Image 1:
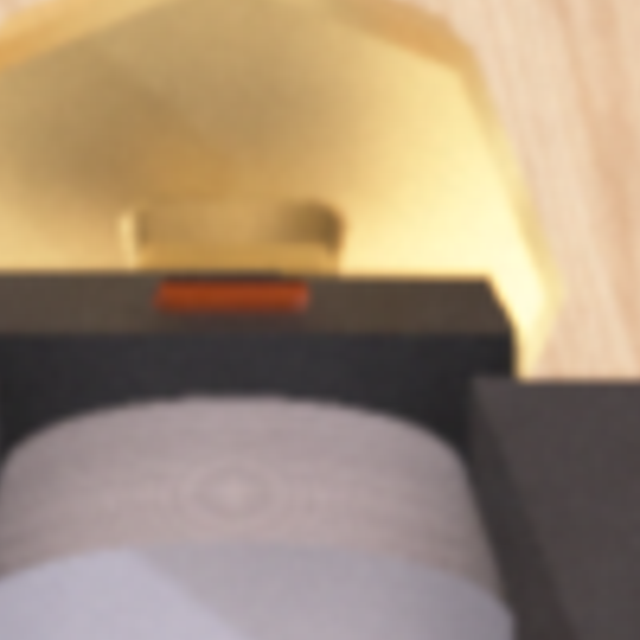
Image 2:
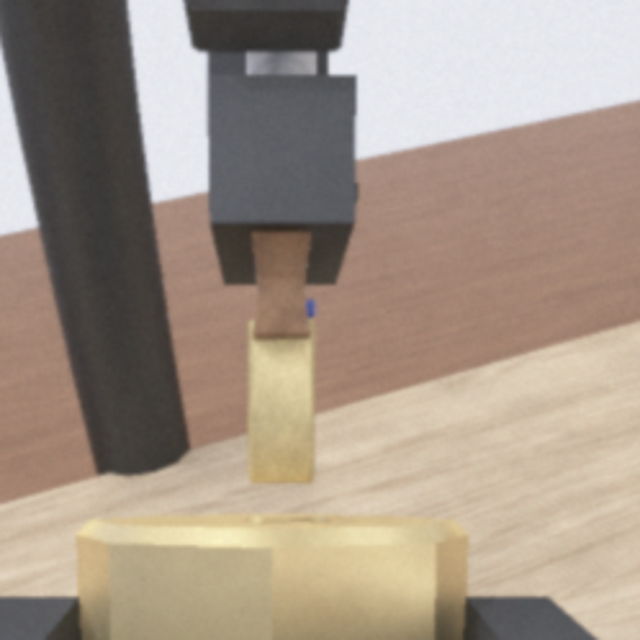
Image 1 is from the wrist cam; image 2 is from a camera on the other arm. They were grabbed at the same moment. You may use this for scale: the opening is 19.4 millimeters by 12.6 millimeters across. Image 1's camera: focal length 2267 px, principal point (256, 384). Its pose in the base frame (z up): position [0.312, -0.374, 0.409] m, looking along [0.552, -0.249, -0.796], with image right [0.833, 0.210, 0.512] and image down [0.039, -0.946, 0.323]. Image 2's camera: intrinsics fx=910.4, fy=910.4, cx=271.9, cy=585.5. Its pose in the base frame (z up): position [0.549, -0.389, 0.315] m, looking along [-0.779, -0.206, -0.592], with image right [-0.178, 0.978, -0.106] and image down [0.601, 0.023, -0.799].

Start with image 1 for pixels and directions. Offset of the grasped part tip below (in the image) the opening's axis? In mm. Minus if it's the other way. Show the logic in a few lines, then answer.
Tip at (233, 297), opening at (235, 269)
Gap along the axis ≈ 6.1 mm
Pushed straight in, it lands at (232, 283)
Its miss has a component of 13.4 px down in the image
Scale that way ≈ 10.49 px/mm
Offset = 13.4 / 10.49 = 1.3 mm
Final answer: 1.3
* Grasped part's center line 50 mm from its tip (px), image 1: (233, 456)
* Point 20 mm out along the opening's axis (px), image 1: (236, 319)
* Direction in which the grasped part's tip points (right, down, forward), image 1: [-0.01, -0.26, 0.97]
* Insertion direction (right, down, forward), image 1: [-0.02, -0.26, 0.97]
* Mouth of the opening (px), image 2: (288, 520)
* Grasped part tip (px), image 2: (280, 482)
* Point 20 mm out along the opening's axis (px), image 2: (288, 395)
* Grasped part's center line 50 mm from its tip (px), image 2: (281, 161)
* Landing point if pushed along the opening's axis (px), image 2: (280, 520)
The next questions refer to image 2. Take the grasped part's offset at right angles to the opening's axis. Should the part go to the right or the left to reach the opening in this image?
The right
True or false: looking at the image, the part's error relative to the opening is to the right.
False
